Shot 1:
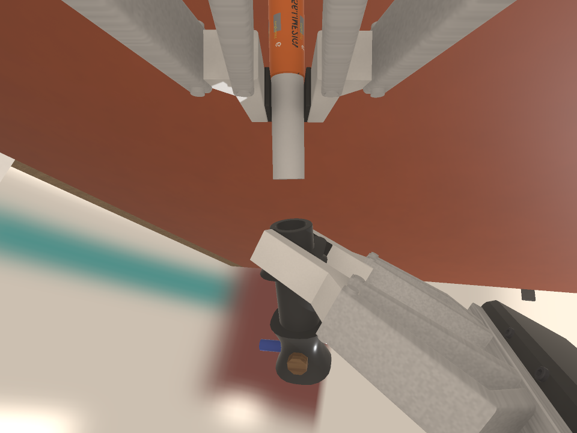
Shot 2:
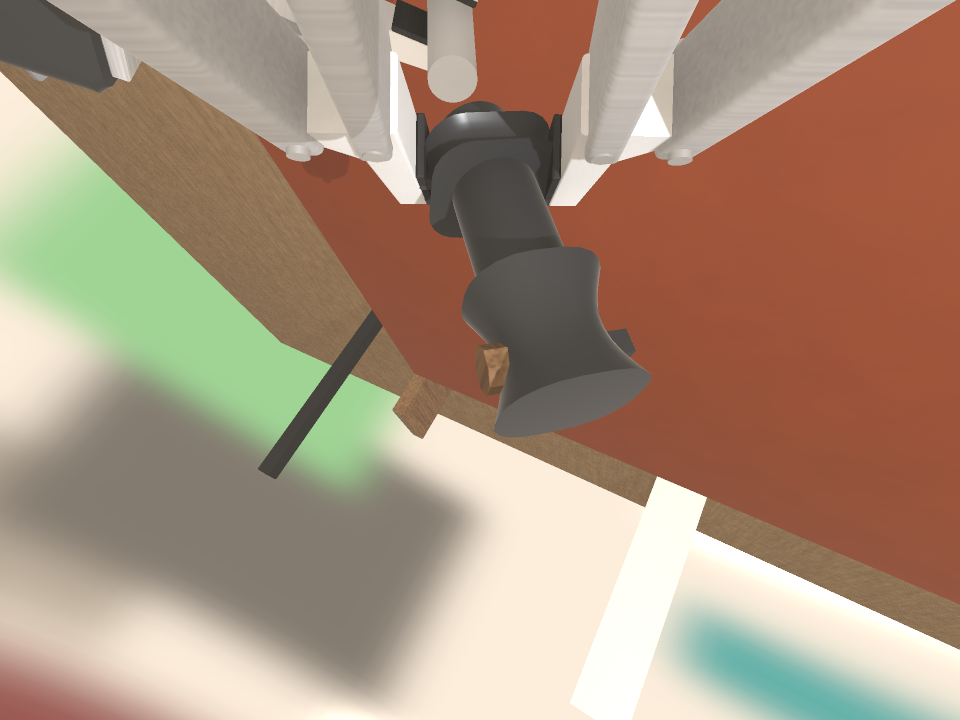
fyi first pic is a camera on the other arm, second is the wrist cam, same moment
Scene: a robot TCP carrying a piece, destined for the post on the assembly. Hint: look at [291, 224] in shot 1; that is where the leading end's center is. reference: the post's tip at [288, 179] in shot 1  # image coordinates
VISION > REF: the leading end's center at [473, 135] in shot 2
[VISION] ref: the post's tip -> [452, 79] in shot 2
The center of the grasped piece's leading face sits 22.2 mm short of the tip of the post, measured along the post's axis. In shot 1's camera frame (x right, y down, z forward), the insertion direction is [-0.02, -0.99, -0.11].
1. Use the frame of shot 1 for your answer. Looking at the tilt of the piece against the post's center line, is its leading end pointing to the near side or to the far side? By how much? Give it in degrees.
Near side, 11°
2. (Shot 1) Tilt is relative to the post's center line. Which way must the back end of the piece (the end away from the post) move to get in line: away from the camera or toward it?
Toward it
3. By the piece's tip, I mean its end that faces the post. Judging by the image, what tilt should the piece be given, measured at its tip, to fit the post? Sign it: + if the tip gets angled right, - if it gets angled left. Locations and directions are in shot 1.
4°
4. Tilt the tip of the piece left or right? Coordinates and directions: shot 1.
Right
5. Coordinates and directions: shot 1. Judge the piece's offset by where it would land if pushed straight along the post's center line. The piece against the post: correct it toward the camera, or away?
toward the camera
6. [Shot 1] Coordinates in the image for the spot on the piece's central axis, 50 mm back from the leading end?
[299, 312]
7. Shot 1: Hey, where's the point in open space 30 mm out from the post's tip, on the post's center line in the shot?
[289, 242]
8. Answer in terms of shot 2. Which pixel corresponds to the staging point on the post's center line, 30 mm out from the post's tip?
[455, 152]
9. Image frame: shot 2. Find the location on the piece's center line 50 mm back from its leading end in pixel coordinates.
[525, 280]
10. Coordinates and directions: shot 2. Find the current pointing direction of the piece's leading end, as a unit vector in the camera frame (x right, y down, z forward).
[-0.25, -0.87, 0.42]
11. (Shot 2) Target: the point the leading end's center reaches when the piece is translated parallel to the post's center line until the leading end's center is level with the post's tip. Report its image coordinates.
[470, 83]
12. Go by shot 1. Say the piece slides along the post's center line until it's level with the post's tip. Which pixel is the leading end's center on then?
[290, 179]
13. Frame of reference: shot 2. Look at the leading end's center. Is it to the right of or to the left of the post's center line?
Right
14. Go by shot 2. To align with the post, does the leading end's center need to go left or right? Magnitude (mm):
Left, 5 mm
